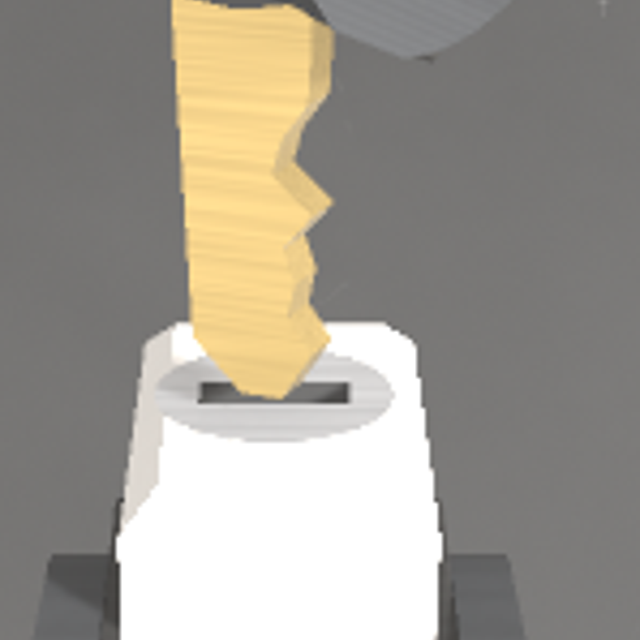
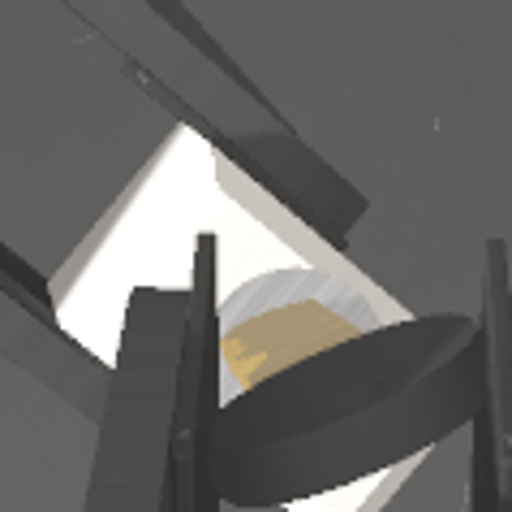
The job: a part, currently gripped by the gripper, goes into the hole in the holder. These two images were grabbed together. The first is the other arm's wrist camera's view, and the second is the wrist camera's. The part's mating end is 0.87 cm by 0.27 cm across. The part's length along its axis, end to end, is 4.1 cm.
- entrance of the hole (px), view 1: (274, 393)
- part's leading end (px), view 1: (271, 387)
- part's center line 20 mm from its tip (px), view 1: (256, 47)
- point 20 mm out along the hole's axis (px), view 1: (274, 66)
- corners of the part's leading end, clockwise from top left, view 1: (241, 392), (262, 376), (301, 382), (281, 399)
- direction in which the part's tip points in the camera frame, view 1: [0.04, 0.87, 0.49]
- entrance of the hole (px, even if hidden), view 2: (294, 363)
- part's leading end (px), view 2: (260, 334)
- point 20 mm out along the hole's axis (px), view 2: (338, 416)
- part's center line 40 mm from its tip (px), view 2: (377, 432)
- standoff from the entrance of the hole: 0.002 m
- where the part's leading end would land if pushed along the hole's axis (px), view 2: (256, 329)
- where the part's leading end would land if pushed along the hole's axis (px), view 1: (271, 419)

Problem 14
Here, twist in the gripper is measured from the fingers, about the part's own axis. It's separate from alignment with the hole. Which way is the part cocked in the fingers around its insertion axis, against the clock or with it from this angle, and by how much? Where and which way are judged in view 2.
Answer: Against the clock, 24°

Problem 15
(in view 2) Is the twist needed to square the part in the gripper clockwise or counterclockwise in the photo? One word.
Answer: clockwise

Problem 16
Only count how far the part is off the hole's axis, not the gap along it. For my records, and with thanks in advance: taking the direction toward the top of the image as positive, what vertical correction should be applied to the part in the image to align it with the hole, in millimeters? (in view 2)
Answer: -3 mm

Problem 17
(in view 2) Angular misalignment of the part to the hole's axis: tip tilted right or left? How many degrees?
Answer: left, 2°

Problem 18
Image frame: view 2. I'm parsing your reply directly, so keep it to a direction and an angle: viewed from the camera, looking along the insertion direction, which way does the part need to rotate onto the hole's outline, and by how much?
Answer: counterclockwise 26°

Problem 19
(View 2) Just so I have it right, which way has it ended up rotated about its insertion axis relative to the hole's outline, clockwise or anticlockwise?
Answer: Clockwise

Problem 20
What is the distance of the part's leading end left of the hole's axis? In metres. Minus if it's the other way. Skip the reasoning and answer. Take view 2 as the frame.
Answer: 0.003

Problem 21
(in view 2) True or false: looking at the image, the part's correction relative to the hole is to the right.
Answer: True

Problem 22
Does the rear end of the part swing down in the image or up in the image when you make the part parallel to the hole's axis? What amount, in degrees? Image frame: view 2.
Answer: down, 1°

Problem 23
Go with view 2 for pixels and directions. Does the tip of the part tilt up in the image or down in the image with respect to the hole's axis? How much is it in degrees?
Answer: down, 1°

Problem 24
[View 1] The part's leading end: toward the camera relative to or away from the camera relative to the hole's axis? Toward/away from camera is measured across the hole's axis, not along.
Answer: toward

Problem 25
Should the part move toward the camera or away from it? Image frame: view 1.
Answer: away

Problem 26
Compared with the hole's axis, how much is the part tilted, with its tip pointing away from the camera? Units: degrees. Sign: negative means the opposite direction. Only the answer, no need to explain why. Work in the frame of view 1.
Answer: -1

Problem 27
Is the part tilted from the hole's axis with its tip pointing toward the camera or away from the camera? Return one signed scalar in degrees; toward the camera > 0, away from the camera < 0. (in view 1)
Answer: 1
